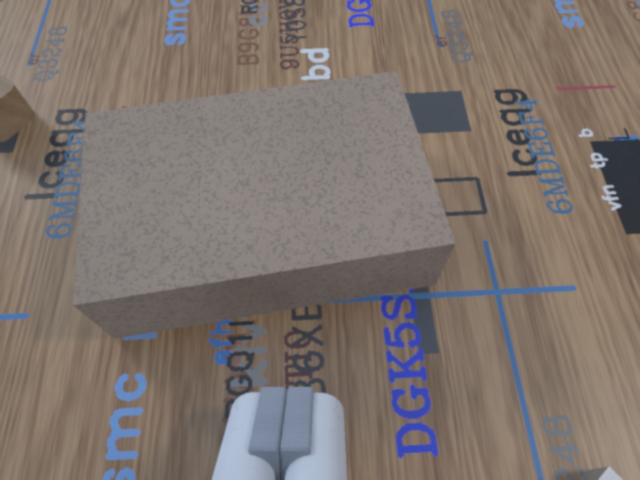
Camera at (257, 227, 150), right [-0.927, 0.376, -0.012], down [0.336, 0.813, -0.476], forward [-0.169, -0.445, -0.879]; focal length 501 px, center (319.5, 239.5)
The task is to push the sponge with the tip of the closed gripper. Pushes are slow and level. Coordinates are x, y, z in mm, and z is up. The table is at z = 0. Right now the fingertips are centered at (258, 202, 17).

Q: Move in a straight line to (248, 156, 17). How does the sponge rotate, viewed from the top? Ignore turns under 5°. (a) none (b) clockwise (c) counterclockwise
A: a

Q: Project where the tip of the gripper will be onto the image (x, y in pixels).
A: (267, 248)

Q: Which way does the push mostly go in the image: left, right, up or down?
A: up

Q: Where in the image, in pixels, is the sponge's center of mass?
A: (261, 199)

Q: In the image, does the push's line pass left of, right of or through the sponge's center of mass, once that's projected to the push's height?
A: Through it

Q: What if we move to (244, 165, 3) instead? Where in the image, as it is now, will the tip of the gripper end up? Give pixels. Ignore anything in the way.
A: (291, 285)

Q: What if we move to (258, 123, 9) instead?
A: (208, 189)

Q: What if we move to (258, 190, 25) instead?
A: (268, 357)

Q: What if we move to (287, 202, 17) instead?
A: (178, 457)

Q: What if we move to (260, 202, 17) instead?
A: (279, 414)

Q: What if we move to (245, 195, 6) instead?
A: (325, 373)

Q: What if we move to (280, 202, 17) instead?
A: (203, 446)

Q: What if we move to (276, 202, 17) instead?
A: (221, 439)
